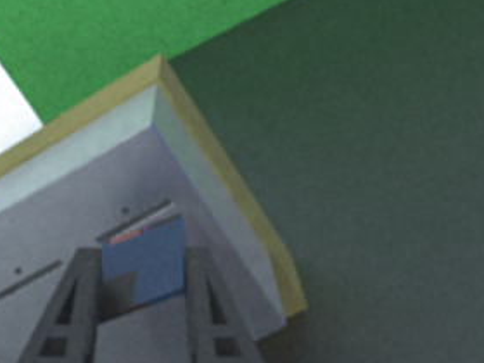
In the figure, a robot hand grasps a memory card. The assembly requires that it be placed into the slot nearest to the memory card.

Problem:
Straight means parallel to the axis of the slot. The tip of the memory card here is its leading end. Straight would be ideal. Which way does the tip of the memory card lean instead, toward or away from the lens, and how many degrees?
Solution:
Toward the lens, 4°
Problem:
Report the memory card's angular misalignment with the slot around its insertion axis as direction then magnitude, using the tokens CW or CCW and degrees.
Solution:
CW 7
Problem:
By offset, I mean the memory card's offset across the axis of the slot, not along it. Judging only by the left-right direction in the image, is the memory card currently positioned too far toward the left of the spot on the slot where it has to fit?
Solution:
No
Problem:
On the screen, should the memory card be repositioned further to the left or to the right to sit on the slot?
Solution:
It should be repositioned further to the left.
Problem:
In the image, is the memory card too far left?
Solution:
No
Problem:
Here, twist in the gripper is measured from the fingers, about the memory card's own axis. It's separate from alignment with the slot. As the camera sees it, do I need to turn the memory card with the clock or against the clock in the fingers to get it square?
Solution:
with
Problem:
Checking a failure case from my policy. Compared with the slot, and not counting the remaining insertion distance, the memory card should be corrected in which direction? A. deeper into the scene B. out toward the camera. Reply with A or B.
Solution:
A
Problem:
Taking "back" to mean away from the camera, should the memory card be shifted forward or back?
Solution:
back
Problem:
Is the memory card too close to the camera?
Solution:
Yes.
